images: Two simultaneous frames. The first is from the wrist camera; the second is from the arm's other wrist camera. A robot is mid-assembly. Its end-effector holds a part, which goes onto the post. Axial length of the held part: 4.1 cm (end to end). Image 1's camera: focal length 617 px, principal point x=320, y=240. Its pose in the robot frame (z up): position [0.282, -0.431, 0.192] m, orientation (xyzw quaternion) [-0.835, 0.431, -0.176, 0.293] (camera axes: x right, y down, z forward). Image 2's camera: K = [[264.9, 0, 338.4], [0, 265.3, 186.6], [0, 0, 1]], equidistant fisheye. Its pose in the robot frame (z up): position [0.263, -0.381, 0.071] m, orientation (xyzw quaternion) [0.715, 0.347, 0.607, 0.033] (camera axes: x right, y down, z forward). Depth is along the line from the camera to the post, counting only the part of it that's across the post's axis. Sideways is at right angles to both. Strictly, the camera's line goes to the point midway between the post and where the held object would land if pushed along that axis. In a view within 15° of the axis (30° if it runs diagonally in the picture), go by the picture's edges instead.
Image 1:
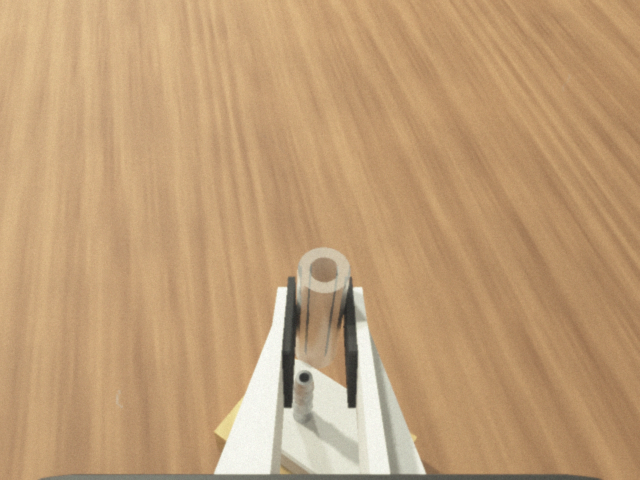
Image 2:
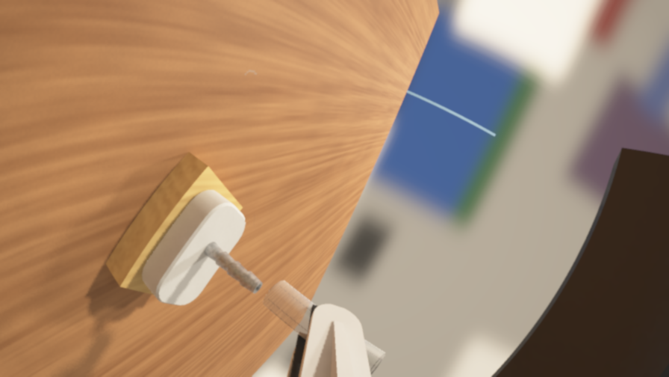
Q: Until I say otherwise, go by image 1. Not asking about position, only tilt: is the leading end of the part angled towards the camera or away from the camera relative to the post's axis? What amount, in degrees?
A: away, 6 deg
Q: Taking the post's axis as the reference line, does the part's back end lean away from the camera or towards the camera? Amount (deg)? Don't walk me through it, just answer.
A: towards, 6 deg
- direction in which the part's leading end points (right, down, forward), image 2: [-0.80, -0.48, 0.36]
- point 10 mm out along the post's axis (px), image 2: x=283, y=306
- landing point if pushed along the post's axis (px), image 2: x=266, y=287
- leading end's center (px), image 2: x=274, y=292
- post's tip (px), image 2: x=258, y=288
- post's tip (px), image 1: x=304, y=377
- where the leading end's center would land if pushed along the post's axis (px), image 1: x=315, y=355
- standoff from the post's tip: 3 mm
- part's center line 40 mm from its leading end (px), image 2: x=372, y=365
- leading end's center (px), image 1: x=315, y=349
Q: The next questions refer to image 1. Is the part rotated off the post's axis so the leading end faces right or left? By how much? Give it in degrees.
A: left, 1 deg
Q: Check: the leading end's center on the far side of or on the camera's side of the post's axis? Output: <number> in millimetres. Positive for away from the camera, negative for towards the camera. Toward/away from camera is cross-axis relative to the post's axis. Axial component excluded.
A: 7
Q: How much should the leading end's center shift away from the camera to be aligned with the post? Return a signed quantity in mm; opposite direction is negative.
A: -7
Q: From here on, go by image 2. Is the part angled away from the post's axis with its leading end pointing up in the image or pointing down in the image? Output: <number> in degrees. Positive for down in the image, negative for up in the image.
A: -4
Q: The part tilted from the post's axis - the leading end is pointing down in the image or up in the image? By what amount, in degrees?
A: up, 4 deg
